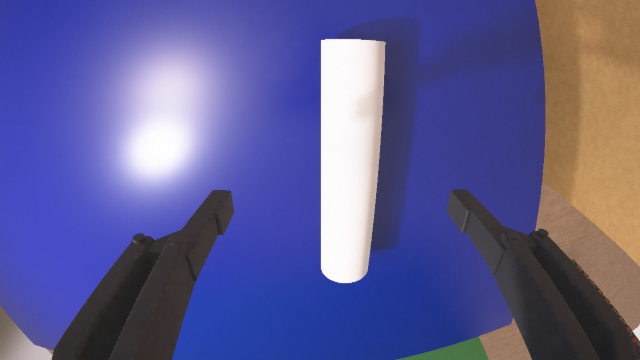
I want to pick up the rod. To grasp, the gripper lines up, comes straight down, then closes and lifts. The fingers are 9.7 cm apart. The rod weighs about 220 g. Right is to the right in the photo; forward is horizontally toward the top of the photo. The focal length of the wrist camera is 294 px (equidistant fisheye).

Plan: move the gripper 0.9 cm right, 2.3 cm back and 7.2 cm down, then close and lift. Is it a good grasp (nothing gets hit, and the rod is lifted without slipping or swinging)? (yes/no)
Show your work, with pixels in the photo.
Open fingertips: [277, 179] and [415, 179]
Their height above the table: 3.3 cm
Way in: clear.
The fingers overlap it by 0.8 cm from their tips.
They meet a corner or a slope.
That's too steep for friction to hold.
Answer: no
